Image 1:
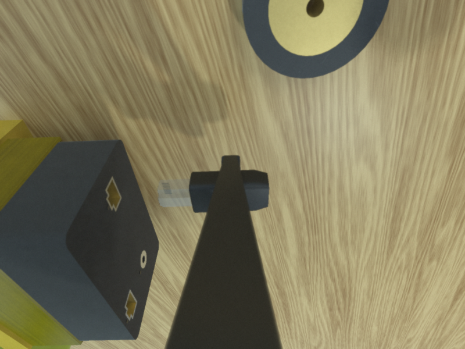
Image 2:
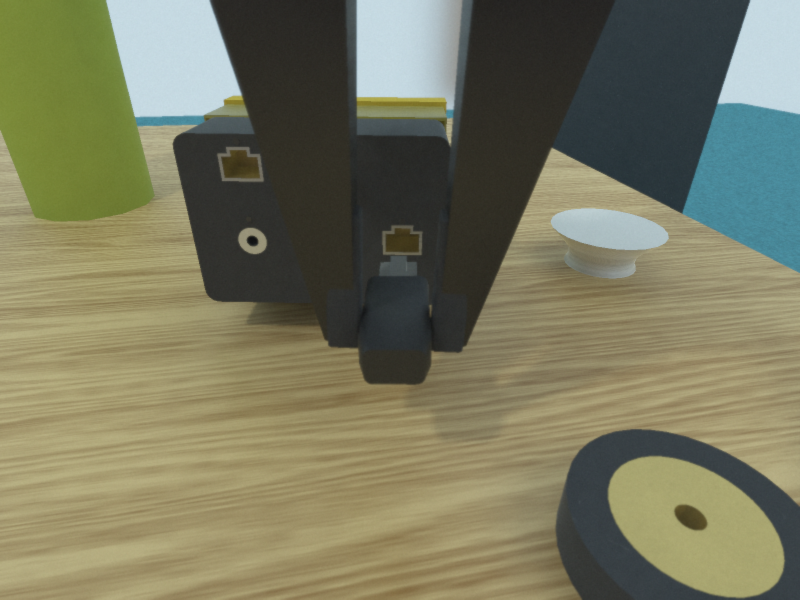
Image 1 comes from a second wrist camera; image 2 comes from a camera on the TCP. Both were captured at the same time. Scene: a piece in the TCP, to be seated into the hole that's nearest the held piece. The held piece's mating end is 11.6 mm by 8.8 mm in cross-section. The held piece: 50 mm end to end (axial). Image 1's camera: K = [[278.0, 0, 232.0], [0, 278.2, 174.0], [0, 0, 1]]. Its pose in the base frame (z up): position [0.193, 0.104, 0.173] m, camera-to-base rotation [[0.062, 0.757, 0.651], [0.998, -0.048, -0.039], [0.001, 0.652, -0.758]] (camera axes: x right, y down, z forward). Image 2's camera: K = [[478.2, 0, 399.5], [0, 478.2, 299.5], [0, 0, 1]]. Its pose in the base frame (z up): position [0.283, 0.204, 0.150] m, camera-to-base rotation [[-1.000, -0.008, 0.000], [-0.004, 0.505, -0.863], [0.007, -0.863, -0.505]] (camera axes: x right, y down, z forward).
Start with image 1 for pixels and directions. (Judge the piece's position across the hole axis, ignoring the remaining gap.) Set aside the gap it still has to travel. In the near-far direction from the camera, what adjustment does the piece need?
Move it nearer the camera.
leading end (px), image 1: [160, 193]
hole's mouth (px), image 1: [113, 194]
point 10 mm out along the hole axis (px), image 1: [134, 193]
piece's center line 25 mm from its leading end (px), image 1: [213, 191]
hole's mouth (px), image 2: [402, 243]
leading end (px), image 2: [398, 270]
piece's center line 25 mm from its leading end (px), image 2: [396, 311]
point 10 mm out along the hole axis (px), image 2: [401, 254]
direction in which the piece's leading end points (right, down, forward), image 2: [0.02, -0.51, 0.86]
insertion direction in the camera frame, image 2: [0.02, -0.51, 0.86]
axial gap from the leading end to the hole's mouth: 22.2 mm
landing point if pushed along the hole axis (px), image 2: [400, 243]
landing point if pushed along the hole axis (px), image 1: [114, 195]

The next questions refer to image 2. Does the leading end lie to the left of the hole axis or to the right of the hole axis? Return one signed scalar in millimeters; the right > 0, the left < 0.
-0.8
